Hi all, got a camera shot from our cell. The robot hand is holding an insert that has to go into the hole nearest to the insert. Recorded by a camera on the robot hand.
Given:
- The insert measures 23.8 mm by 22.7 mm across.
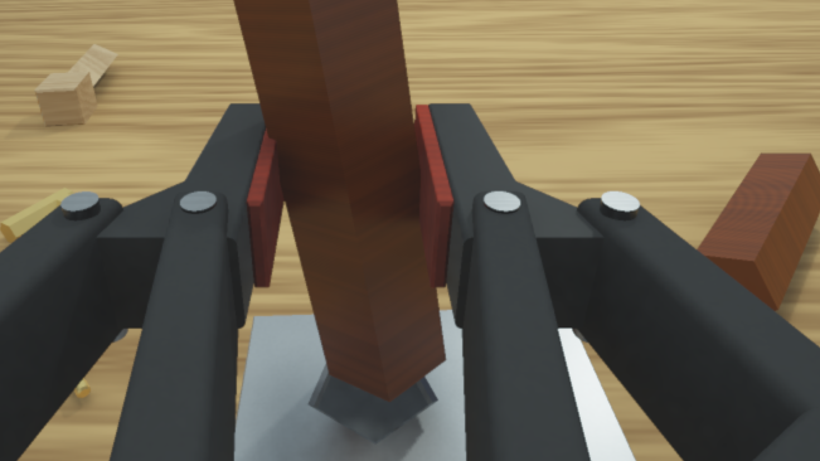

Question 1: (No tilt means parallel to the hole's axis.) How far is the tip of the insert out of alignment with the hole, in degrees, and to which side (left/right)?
8.1 degrees, right
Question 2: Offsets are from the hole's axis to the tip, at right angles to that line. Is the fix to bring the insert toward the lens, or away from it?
Toward the lens, 1.3 mm.
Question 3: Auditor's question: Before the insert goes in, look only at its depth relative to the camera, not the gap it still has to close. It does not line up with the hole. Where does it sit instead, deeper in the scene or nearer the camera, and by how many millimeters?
Deeper in the scene, 1.3 mm
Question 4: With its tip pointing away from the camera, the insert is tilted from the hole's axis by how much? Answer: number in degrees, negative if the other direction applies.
-1.1
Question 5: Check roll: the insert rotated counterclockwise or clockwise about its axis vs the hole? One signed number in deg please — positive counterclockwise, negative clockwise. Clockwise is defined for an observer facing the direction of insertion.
-0.8
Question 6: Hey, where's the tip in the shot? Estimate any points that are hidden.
x=386, y=353
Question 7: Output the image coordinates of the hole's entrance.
x=372, y=385
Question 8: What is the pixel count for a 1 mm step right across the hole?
4.7
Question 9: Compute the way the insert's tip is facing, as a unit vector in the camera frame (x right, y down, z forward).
[0.17, 0.88, 0.45]
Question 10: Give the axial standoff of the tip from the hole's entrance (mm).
8.0 mm
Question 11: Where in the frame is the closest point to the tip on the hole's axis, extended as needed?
x=371, y=358
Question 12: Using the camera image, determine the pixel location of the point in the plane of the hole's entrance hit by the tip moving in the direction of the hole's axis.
x=386, y=380
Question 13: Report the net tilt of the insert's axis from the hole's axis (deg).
8.2 degrees
